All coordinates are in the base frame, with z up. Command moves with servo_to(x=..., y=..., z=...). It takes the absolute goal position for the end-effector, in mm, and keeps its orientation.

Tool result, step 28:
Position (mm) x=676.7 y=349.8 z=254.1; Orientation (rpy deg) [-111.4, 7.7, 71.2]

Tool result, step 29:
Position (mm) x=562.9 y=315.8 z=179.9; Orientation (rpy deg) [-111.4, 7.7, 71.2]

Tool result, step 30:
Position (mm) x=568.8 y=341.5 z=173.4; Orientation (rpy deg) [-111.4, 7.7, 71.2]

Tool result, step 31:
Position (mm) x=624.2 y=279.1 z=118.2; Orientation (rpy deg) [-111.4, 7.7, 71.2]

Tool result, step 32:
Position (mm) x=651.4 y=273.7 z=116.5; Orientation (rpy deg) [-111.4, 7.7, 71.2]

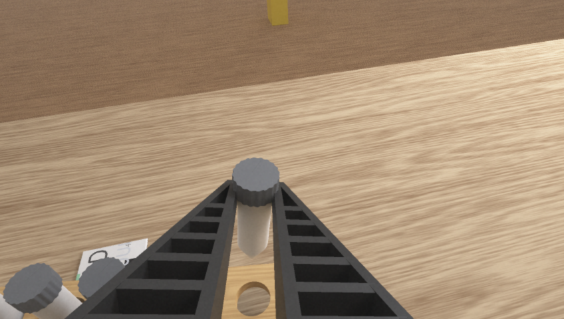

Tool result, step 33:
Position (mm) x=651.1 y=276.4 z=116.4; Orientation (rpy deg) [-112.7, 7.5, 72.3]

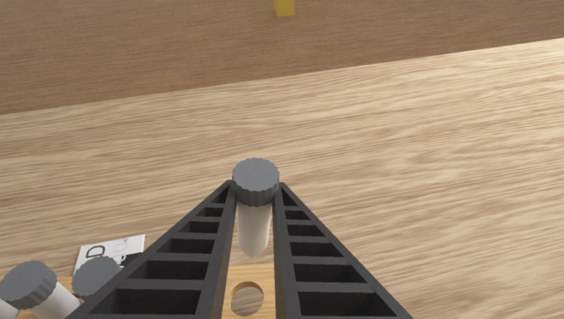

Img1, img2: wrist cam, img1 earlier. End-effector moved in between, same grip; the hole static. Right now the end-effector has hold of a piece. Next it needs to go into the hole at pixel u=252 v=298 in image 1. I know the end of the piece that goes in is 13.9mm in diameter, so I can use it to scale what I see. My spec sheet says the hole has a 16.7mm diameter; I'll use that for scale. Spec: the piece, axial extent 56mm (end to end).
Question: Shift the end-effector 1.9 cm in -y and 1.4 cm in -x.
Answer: servo_to(x=637.1, y=257.4, z=116.4)

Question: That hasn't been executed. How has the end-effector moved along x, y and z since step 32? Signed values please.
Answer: x=-0.3 y=2.7 z=-0.1
